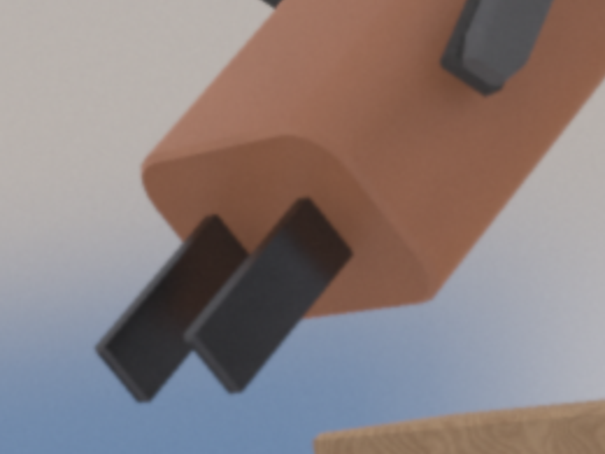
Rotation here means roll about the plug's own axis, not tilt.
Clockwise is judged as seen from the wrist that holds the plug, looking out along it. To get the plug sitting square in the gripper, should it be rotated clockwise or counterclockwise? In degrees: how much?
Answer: clockwise, 10.4°
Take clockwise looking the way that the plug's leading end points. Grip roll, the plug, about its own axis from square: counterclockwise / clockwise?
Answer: counterclockwise
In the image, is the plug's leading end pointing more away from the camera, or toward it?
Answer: toward
